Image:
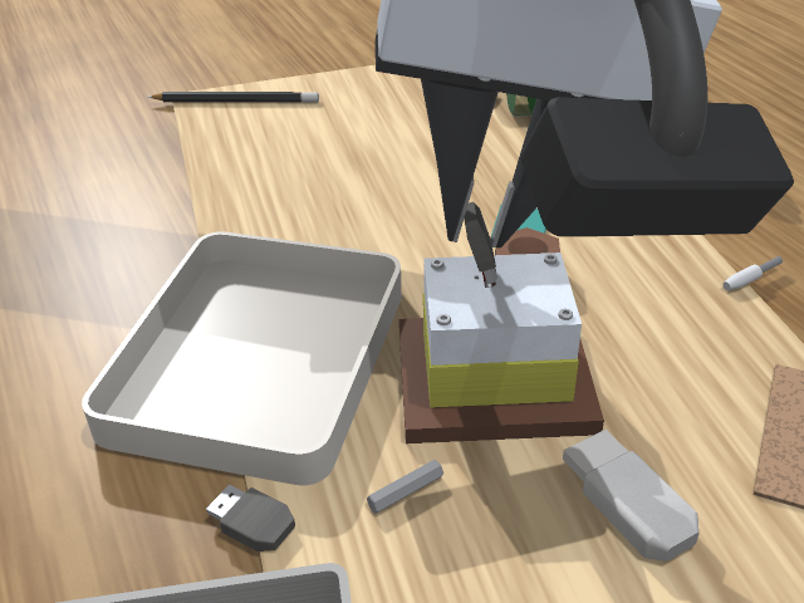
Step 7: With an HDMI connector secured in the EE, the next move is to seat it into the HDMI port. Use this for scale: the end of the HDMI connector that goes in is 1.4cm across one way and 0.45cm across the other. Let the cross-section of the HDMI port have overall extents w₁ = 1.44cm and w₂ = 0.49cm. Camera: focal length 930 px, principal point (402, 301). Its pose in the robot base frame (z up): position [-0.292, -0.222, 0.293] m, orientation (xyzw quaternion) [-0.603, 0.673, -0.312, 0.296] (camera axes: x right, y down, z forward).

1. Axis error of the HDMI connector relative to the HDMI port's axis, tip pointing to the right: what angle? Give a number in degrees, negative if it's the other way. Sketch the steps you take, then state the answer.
Tip at (491, 273)
30 mm back along its center line: (471, 217)
If it were straight, that would be at (494, 213)
The difference has a component of 22.5 px to the left
At about 2.5 px/mm, that's 22.5 / 2.5 = 9.0 mm
Its tail end leans asin(9.0 / 30) = 17° that way, so its tip points to the right
Answer: 17

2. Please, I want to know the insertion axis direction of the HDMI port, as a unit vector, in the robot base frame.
[0.00, 0.00, -1.00]

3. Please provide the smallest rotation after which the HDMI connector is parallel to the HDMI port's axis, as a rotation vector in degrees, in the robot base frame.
[18, -1, 0]

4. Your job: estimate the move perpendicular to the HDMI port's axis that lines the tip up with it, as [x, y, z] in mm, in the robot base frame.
[0.0, 1.0, 0.0]
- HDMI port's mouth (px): (488, 277)
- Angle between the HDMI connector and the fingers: 30°
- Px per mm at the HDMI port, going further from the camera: 1.4
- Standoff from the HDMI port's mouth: 2.2 mm
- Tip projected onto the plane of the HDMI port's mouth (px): (491, 277)
